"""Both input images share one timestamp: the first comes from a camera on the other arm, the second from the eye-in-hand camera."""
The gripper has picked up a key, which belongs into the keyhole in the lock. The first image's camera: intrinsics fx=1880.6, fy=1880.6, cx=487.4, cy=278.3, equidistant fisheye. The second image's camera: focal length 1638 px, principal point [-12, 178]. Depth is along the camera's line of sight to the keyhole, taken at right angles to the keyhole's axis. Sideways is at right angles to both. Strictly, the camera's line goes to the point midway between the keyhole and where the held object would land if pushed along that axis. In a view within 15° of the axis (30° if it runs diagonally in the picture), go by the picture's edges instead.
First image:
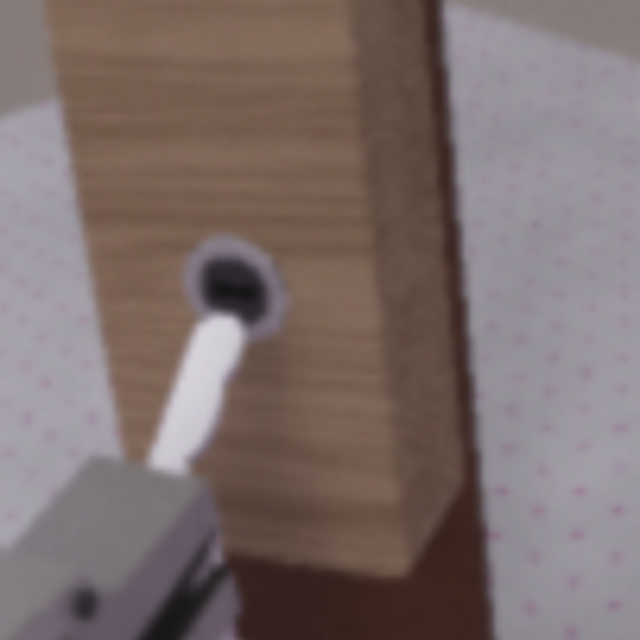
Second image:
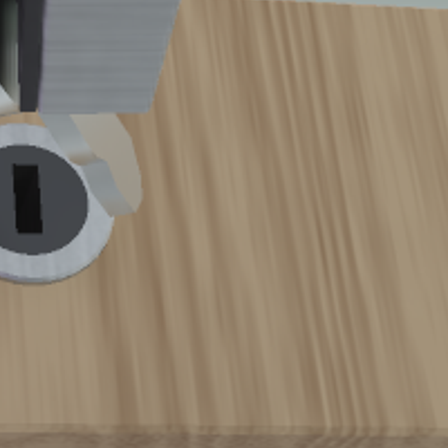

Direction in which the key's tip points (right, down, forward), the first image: [0.24, -0.84, 0.49]
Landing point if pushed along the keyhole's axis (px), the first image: [279, 265]
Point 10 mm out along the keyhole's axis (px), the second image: [43, 157]
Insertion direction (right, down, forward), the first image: [0.32, -0.45, 0.84]
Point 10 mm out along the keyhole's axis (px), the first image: [210, 316]
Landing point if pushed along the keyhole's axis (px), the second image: [85, 276]
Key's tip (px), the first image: [228, 319]
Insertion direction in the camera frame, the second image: [-0.16, 0.48, 0.86]
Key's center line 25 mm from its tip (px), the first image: [183, 447]
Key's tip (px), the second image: [129, 189]
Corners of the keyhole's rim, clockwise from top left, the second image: [12, 164], [37, 165], [43, 234], [16, 233]

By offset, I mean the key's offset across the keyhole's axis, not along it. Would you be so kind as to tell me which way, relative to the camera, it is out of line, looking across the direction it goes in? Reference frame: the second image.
Toward the camera

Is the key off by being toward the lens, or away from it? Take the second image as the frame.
Toward the lens, 6 mm.

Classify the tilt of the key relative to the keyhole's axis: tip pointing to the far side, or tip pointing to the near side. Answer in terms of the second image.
Far side

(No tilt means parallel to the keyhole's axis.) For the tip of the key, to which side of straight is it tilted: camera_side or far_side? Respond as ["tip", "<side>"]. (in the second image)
["tip", "far_side"]
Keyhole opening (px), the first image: [234, 291]
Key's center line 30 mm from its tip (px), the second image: [29, 48]
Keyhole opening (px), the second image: [27, 198]

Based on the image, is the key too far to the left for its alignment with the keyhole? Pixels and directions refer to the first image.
No

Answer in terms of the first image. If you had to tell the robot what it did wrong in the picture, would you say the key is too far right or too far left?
I'd say it's too far right.
